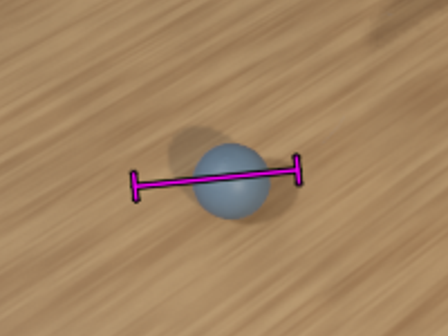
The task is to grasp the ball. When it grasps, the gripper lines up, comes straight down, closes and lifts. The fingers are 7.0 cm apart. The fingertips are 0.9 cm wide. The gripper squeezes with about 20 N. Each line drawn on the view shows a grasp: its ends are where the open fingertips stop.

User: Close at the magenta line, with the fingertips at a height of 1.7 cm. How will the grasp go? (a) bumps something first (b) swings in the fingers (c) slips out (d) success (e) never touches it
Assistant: d
